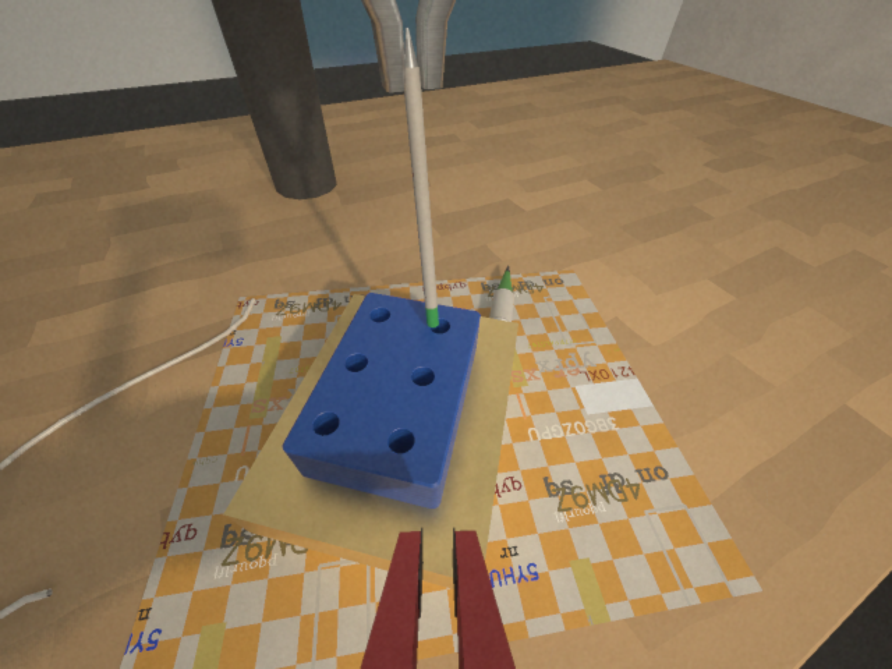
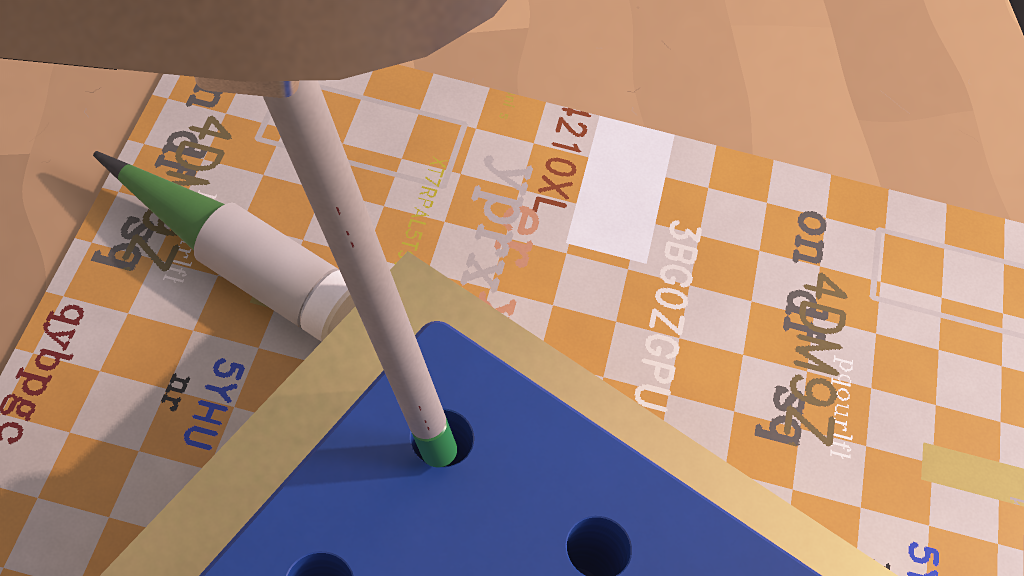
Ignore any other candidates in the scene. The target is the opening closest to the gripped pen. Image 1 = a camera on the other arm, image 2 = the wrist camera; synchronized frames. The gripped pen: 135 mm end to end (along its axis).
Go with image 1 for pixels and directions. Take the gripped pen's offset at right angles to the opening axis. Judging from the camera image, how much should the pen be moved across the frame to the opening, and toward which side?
4.0 mm toward the right

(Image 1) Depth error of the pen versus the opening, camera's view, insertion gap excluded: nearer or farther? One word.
nearer

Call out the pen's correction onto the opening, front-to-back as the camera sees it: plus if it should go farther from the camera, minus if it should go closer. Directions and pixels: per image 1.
+1.2 mm

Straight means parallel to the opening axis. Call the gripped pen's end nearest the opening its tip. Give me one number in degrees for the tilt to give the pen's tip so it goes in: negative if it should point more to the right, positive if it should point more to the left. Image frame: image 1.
+4°

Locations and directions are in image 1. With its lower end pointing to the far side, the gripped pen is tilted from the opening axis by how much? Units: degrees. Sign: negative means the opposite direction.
-13

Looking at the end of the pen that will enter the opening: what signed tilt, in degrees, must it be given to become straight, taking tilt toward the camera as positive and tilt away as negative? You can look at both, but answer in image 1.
-13°
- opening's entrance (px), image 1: (439, 325)
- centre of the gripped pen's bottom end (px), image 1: (433, 325)
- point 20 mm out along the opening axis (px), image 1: (439, 301)
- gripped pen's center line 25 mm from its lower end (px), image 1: (429, 287)
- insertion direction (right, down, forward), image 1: [-0.02, 0.66, 0.75]
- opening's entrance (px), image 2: (442, 437)
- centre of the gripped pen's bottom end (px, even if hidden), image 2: (440, 453)
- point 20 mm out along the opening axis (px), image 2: (447, 391)
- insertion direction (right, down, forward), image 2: [-0.10, 0.53, 0.84]
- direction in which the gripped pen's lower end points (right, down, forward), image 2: [0.13, 0.54, 0.83]
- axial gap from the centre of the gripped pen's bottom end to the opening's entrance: 1.8 mm
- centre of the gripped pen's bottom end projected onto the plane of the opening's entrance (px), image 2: (439, 456)
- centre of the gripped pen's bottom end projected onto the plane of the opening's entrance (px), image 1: (433, 327)
